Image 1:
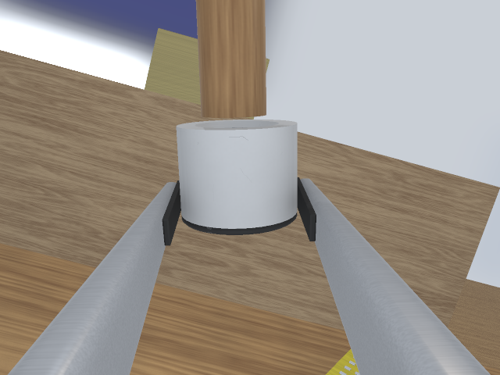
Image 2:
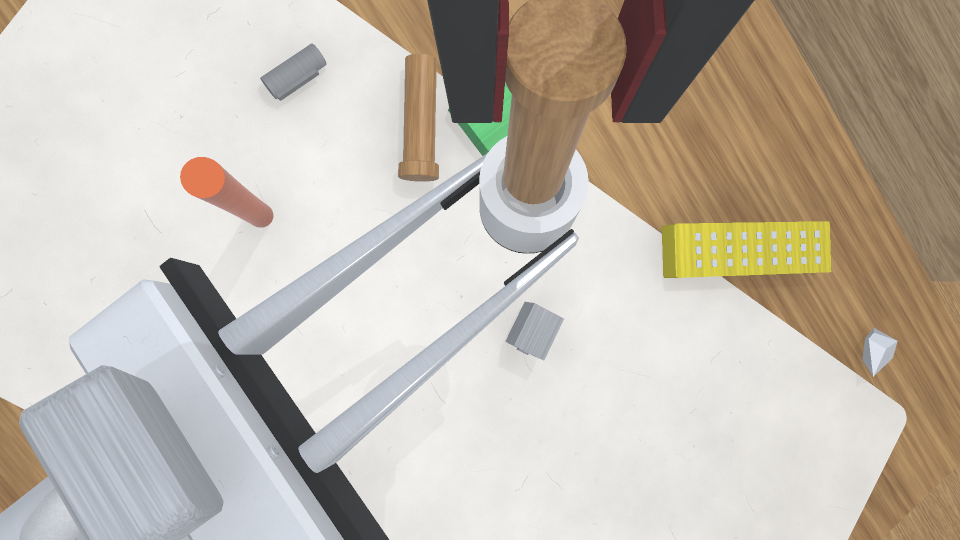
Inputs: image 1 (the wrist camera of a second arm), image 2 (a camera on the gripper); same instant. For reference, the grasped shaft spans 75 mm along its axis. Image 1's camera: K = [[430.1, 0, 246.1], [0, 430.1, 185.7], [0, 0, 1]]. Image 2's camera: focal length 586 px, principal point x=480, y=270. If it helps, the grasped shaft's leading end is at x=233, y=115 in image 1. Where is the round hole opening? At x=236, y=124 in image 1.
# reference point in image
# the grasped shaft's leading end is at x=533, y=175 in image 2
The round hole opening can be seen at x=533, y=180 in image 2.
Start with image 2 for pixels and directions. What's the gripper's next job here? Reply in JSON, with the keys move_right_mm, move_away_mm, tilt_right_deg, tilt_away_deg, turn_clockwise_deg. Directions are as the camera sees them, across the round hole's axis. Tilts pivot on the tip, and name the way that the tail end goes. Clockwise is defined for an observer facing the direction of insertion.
{"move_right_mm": 0.6, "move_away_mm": -0.6, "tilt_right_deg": 0, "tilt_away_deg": 0, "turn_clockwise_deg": 0}
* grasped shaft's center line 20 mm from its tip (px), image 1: x=231, y=46
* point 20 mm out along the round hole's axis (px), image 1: x=235, y=55
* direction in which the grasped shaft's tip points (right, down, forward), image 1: [0.02, 0.97, 0.22]
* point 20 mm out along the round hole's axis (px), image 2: x=539, y=156
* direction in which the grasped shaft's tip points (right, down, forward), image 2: [0.00, 0.21, 0.98]
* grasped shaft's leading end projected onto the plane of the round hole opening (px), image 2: x=532, y=178
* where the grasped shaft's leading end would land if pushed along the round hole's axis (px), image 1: x=234, y=124
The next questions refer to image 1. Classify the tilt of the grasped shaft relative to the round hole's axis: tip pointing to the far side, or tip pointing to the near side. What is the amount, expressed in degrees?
0 deg
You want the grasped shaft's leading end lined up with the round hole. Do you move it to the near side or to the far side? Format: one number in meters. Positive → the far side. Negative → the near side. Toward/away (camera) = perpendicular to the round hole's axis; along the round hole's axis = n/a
-0.0001
